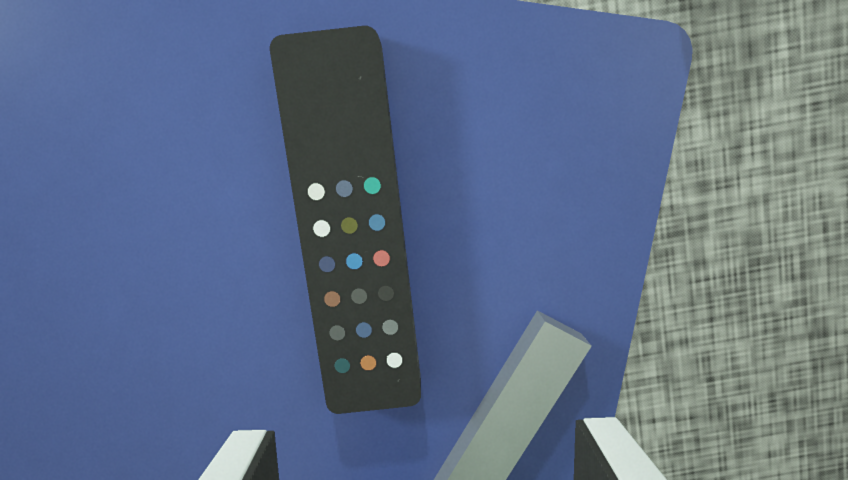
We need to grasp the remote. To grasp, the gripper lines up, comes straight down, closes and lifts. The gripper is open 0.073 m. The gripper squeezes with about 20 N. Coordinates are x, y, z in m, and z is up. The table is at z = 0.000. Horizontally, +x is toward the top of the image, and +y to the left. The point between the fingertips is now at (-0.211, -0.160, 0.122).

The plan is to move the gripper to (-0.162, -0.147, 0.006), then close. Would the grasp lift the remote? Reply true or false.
false

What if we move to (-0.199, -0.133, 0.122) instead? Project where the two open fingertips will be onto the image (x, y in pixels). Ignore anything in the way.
(163, 422) and (465, 412)
